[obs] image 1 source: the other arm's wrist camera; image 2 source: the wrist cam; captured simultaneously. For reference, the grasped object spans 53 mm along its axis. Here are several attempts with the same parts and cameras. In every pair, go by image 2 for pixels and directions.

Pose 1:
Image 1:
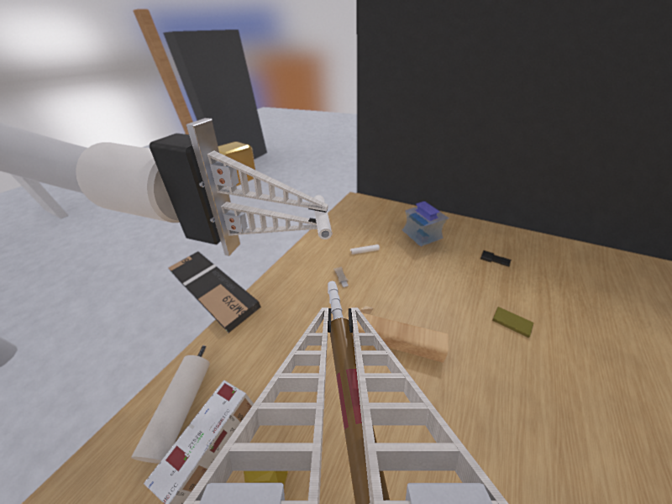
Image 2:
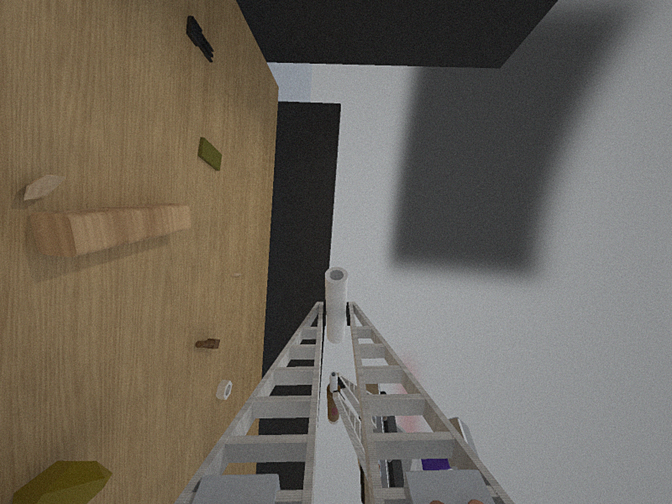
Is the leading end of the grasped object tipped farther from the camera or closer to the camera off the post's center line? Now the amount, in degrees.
0 degrees
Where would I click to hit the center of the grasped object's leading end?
(335, 335)
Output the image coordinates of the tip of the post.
(333, 374)
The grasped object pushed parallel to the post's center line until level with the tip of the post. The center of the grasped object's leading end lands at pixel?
(335, 371)
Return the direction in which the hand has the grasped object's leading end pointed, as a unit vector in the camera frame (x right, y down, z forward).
[-0.01, 0.75, 0.66]
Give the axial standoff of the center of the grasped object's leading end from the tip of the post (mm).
49.7

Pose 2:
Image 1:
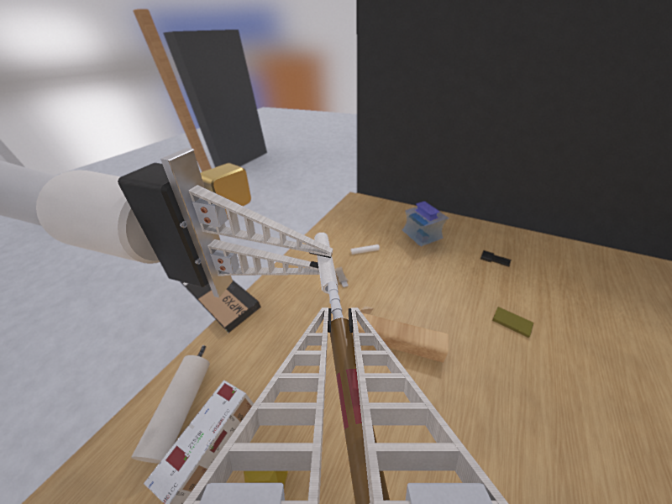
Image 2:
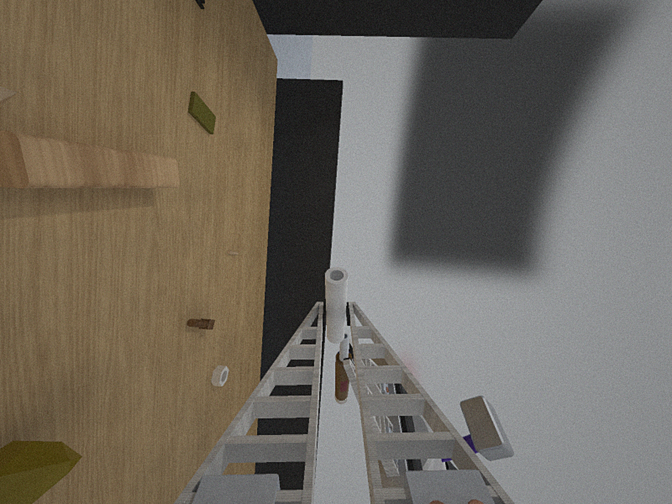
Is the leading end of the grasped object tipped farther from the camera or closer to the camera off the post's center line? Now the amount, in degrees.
0 degrees
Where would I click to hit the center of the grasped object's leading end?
(335, 335)
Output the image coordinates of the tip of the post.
(345, 336)
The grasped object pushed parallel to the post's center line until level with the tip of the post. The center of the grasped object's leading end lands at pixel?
(335, 336)
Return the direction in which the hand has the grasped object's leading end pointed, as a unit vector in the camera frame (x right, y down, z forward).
[-0.01, 0.74, 0.67]
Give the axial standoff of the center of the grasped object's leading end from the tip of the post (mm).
1.4

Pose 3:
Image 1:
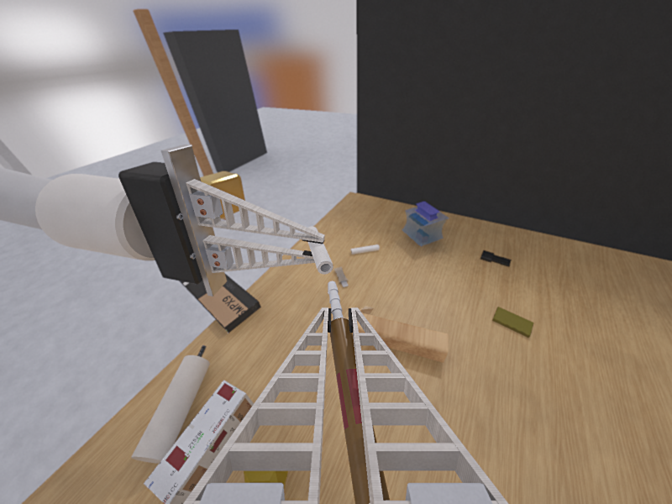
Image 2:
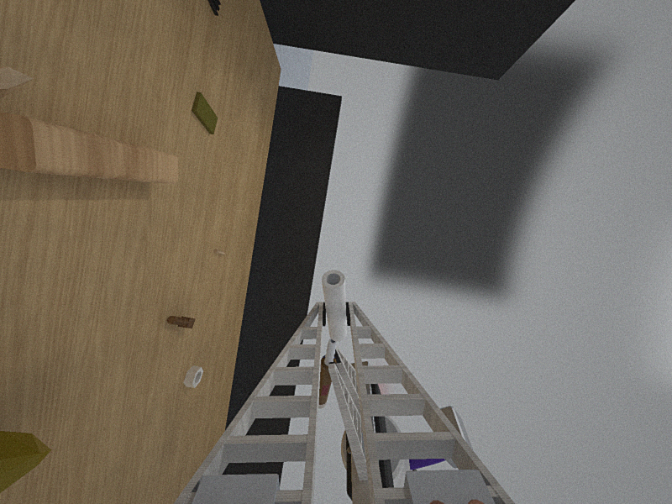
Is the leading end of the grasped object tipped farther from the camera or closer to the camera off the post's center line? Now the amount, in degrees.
8 degrees farther
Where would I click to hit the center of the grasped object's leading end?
(338, 333)
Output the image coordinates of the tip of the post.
(332, 340)
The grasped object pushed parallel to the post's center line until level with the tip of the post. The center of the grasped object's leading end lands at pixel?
(335, 344)
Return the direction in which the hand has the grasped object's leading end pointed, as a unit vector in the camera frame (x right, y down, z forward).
[0.05, 0.70, 0.72]
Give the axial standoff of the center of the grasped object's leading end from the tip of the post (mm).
12.6
